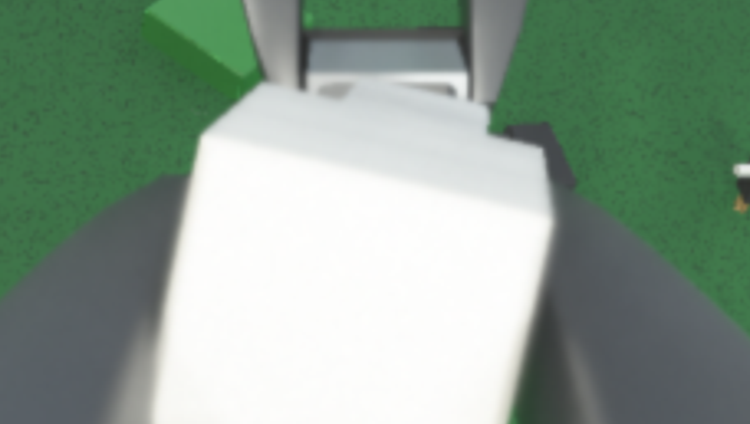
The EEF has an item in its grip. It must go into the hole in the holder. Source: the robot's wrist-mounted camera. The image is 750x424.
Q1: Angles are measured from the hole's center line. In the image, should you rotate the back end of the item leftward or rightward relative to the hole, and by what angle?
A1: Rightward, 6°
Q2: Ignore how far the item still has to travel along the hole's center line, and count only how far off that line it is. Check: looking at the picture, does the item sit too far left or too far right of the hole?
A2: Too far right
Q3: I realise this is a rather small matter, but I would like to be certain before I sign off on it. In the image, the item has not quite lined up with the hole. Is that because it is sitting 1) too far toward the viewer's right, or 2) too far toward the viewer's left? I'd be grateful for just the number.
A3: 1
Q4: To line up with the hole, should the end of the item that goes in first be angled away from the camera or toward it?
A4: toward
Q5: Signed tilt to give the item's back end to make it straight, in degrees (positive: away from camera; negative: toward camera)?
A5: +7°
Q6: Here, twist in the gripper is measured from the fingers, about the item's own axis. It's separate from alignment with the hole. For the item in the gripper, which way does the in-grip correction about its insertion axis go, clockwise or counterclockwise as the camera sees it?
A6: counterclockwise
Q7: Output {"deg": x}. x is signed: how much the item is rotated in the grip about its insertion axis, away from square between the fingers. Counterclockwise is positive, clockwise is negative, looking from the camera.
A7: {"deg": -13}
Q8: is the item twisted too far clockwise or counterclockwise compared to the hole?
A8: clockwise
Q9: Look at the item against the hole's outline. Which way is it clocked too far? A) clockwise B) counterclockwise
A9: A
